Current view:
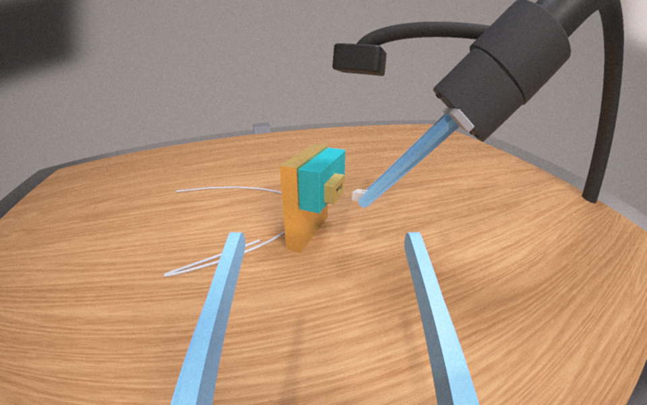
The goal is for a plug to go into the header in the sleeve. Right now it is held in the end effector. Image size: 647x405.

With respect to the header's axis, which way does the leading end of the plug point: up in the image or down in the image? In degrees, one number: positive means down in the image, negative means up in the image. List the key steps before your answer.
Leading end at x=354, y=194
10 mm back along its center line: x=364, y=195
If it were straight, that would be at x=364, y=196
The difference has a component of 0.6 px up in the image
At about 1.06 px/mm, that's 0.6 / 1.06 = 0.6 mm
Its rear end leans asin(0.6 / 10) = 3° that way, so its leading end points down in the image
So: 3
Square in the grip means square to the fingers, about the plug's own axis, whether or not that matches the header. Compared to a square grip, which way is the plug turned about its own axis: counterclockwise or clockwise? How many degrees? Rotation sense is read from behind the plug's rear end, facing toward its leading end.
7° clockwise
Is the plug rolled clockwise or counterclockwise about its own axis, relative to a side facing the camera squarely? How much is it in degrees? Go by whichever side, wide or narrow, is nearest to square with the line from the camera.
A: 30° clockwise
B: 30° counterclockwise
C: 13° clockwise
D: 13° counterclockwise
D
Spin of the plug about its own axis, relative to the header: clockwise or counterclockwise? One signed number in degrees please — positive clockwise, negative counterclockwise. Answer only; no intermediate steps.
14
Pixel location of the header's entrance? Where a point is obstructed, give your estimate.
x=339, y=189
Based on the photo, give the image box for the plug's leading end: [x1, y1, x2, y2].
[351, 188, 357, 200]
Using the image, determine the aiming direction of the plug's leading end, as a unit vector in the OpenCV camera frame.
[-0.92, -0.11, 0.37]
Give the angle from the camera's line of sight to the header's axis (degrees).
73
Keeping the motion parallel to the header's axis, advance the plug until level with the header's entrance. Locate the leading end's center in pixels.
x=337, y=191
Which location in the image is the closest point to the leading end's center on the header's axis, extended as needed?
x=355, y=192
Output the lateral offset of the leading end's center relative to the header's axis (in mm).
5.2
